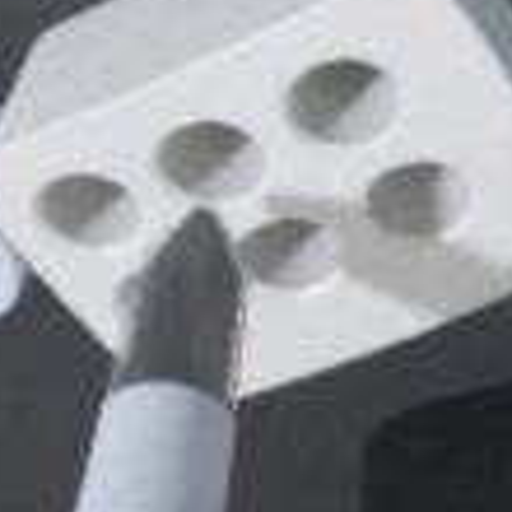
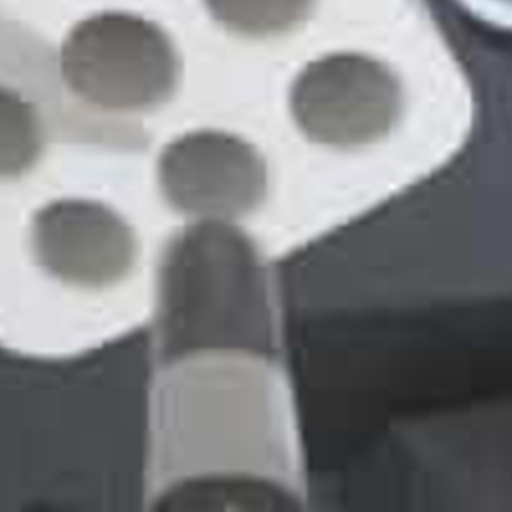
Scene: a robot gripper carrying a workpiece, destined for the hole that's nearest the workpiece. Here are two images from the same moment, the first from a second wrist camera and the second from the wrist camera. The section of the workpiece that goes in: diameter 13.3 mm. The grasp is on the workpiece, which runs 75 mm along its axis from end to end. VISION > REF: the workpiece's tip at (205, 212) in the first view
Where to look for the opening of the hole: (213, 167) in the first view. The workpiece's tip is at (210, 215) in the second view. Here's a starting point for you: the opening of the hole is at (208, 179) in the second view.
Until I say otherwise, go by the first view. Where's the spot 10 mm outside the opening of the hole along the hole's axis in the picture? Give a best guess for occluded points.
(205, 213)

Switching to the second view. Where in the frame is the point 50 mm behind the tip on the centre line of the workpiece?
(225, 483)

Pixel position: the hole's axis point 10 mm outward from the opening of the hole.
(210, 218)

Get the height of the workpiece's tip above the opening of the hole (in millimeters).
9.6 mm

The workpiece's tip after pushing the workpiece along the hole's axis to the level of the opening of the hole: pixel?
(209, 178)

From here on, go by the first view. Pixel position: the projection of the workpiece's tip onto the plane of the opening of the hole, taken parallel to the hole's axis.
(212, 169)

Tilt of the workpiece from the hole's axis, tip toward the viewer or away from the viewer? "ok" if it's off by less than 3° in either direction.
ok

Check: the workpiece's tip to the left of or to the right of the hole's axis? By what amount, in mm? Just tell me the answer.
0.0 mm

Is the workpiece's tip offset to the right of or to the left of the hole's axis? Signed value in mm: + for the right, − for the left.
0.0
